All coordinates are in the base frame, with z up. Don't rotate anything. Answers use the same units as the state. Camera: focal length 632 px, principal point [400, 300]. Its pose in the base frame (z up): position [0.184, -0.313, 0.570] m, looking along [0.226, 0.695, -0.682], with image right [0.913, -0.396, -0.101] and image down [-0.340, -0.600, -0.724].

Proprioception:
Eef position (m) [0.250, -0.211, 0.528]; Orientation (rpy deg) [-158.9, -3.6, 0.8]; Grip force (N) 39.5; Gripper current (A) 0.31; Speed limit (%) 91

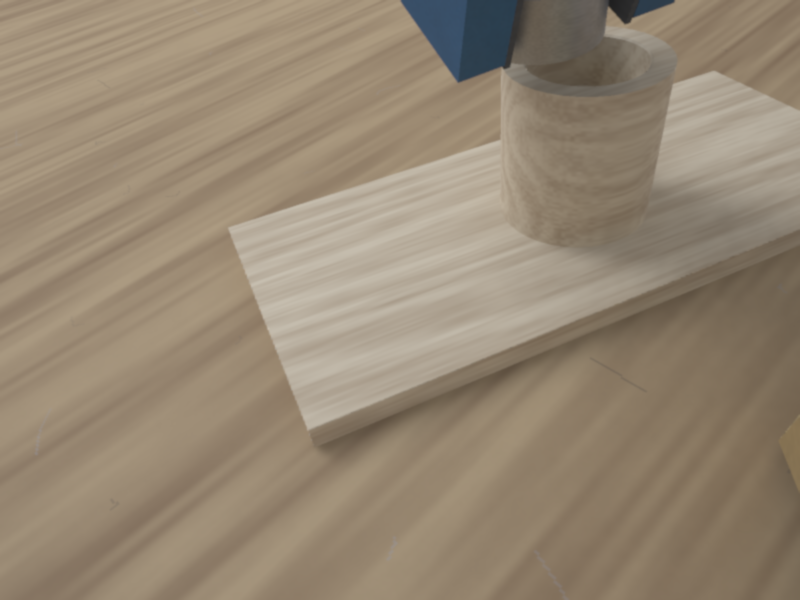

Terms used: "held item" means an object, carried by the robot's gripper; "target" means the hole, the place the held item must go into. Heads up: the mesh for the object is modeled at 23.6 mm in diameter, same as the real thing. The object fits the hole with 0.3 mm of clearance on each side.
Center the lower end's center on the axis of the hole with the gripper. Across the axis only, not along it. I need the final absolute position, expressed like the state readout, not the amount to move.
[0.262, -0.211, 0.528]
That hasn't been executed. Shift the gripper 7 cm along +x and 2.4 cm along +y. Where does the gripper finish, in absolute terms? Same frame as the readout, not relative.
[0.320, -0.187, 0.528]
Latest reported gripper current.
0.31 A
